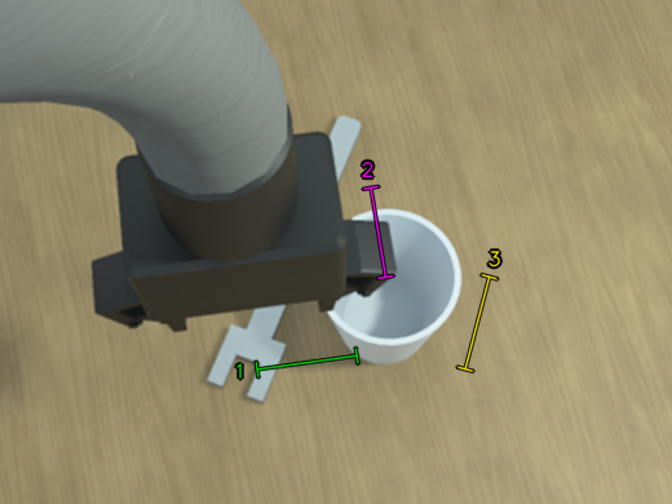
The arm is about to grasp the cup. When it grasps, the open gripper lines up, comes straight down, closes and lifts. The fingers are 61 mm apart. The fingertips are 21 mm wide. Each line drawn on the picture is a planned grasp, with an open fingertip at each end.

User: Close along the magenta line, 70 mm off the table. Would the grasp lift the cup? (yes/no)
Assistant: yes
